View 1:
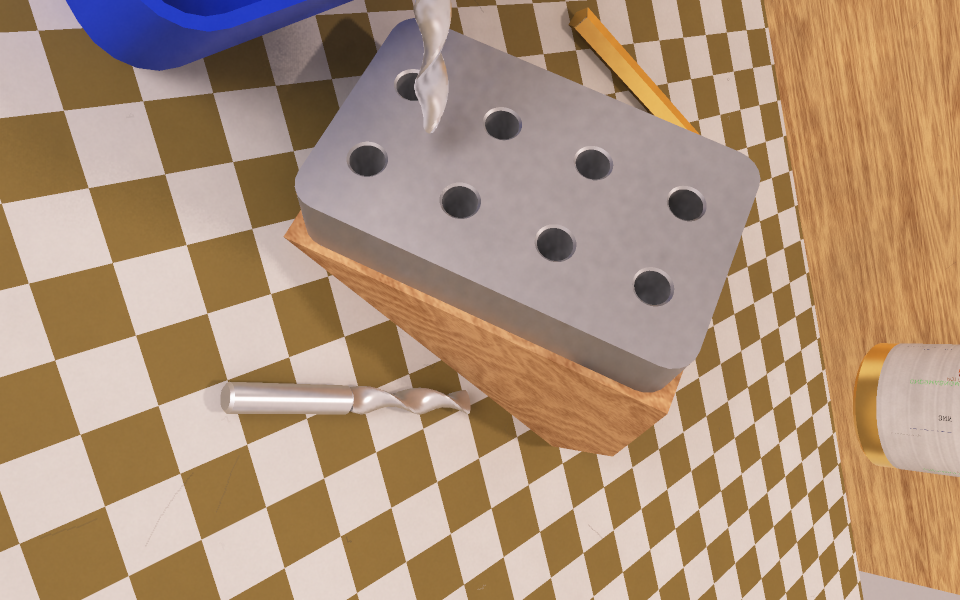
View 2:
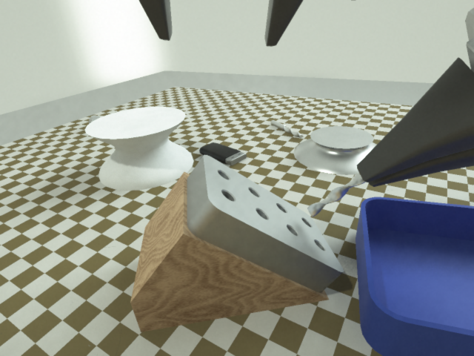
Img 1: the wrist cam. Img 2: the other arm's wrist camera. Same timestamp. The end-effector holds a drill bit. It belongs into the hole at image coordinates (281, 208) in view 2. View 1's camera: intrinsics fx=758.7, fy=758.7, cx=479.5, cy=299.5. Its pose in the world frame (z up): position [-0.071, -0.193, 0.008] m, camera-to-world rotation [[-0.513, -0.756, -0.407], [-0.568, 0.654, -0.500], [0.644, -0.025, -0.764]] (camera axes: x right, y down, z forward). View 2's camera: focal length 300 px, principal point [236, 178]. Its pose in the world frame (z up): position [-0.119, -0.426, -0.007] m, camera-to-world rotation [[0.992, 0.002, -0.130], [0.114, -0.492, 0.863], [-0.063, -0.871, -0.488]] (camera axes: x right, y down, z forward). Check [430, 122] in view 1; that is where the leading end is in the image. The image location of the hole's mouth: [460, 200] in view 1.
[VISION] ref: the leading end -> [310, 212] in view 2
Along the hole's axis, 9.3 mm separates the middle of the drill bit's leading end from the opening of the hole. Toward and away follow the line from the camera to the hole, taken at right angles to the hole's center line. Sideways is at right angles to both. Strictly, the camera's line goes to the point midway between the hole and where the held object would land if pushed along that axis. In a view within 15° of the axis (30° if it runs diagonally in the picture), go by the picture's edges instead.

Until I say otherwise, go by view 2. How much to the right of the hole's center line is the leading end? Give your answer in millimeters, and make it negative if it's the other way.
13.4

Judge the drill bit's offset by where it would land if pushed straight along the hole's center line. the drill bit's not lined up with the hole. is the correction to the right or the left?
to the left

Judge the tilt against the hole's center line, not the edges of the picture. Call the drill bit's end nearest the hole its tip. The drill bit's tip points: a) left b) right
a

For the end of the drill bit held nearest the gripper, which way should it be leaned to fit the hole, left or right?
left

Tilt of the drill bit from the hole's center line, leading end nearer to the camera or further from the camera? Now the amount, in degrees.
6° further

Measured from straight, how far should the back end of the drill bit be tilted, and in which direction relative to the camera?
6°, away from the camera
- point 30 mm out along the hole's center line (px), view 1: [471, 108]
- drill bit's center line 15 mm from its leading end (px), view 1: [431, 57]
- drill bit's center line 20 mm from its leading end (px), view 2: [339, 192]
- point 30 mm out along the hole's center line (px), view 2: [315, 169]
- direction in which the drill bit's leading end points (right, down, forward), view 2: [-0.69, 0.58, 0.44]
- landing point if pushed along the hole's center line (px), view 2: [299, 223]
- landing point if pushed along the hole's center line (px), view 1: [429, 149]

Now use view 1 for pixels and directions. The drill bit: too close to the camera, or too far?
Too far

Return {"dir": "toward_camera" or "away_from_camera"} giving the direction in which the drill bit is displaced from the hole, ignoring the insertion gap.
{"dir": "away_from_camera"}
